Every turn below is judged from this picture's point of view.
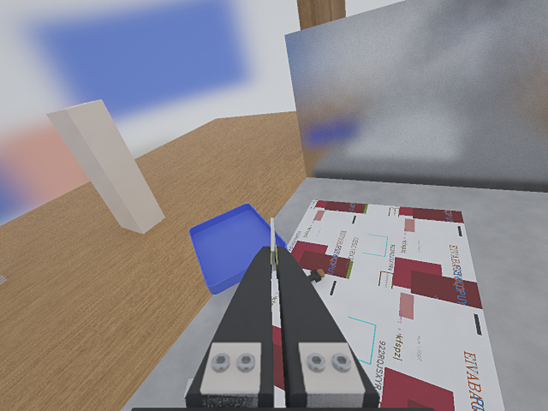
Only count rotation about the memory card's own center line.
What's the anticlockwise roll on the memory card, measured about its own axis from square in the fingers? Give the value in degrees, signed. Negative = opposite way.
4.5
